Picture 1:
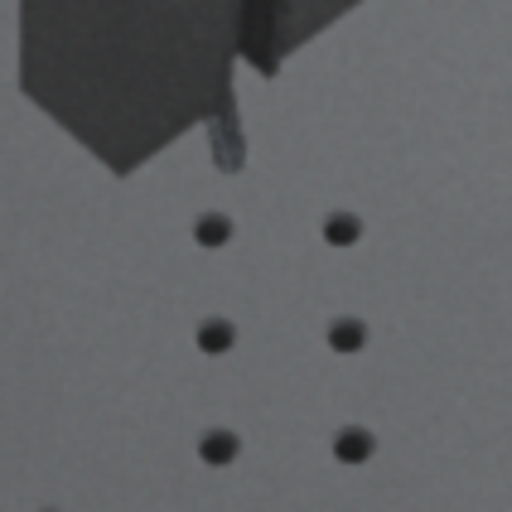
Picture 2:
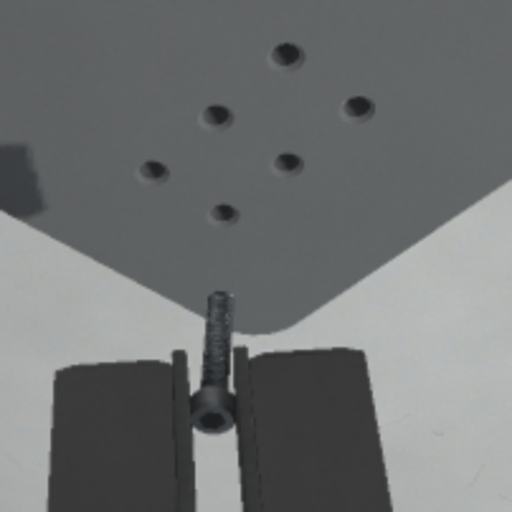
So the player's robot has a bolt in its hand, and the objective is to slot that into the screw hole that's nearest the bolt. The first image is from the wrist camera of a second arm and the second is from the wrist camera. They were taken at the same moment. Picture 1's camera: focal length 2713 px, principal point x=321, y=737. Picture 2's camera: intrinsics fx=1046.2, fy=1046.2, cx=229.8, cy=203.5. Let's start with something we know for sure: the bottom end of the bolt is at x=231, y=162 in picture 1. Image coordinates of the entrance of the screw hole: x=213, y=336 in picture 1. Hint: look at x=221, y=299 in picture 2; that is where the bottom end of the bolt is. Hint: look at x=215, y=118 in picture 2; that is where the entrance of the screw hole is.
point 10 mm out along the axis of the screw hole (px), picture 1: x=214, y=272
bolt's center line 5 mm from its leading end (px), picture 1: x=222, y=121
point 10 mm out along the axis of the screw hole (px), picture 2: x=218, y=173
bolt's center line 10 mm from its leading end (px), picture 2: x=216, y=364
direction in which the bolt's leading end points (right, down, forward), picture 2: [0.04, -0.59, 0.80]
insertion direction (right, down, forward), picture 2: [-0.04, -0.72, 0.70]
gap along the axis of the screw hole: 27.8 mm
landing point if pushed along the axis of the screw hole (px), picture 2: x=214, y=130
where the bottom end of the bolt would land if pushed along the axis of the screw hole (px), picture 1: x=227, y=350

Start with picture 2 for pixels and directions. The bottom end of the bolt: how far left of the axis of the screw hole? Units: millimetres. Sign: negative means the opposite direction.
0.2

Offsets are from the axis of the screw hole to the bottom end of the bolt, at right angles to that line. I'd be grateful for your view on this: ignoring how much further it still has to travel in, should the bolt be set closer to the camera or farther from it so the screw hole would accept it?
closer

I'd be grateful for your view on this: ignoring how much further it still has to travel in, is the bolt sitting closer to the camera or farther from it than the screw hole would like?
farther

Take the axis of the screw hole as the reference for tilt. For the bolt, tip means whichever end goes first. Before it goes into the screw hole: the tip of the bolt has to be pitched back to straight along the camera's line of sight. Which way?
Toward the lens

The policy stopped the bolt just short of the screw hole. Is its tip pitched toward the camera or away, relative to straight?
Its tip is pitched away from the camera.
